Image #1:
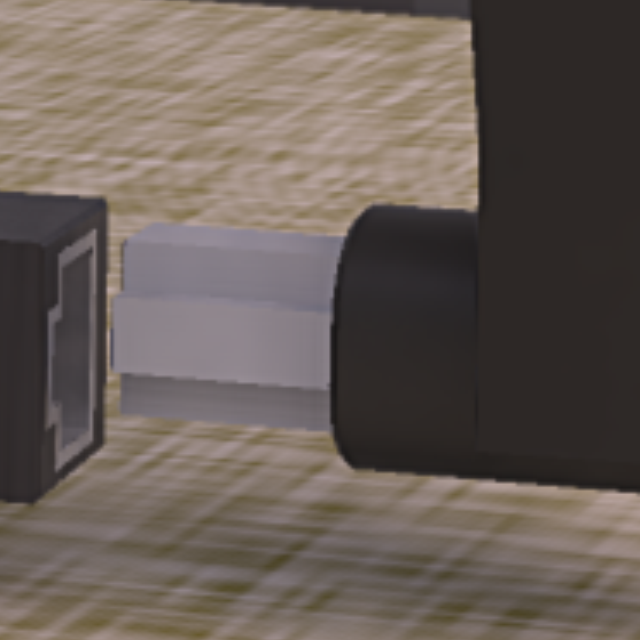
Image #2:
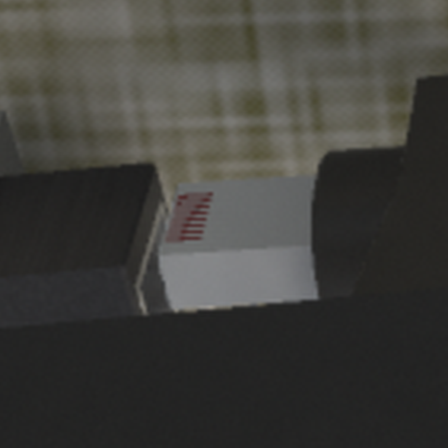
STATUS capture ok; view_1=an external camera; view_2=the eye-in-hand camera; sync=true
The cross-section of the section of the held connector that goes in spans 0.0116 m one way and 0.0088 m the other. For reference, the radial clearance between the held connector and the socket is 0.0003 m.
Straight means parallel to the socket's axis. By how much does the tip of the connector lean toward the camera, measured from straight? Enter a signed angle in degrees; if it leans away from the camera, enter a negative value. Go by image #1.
-2°
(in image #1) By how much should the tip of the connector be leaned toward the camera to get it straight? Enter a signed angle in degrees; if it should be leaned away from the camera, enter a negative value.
2°
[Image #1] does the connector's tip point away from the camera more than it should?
yes
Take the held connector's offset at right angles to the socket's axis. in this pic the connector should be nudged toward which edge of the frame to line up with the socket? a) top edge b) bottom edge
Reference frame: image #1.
b
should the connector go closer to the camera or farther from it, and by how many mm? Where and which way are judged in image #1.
closer to the camera, 4.3 mm
